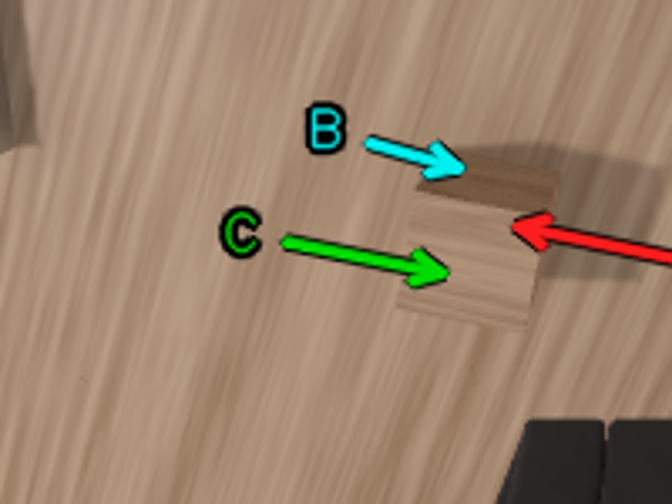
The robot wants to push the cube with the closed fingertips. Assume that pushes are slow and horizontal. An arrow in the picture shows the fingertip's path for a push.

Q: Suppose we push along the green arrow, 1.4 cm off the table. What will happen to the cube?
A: It slides, and turns counterclockwise by about 30° (seen from above).

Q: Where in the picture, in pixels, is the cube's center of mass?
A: [481, 238]

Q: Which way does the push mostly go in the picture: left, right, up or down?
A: right

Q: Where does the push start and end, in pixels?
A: From [287, 242] to [441, 273]
